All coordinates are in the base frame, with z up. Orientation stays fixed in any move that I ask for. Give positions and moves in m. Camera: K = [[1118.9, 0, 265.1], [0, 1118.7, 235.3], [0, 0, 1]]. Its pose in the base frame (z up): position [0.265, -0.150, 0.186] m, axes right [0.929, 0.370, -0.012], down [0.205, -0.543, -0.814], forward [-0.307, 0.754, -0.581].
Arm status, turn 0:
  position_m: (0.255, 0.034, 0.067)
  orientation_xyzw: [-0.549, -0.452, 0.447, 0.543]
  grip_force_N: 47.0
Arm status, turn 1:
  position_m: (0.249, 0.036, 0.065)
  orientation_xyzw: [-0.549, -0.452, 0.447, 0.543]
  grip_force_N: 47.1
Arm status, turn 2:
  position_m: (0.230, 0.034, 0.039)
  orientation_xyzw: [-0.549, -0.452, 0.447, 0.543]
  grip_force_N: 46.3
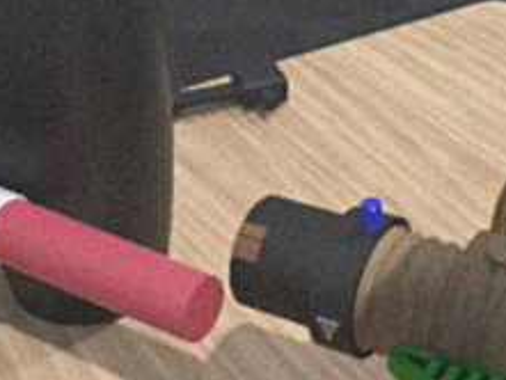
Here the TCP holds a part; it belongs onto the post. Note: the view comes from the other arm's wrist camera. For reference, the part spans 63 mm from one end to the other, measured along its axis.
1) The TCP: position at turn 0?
(0.255, 0.034, 0.067)

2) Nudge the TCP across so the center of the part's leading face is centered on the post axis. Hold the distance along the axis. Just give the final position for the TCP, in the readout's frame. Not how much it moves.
(0.228, 0.025, 0.023)
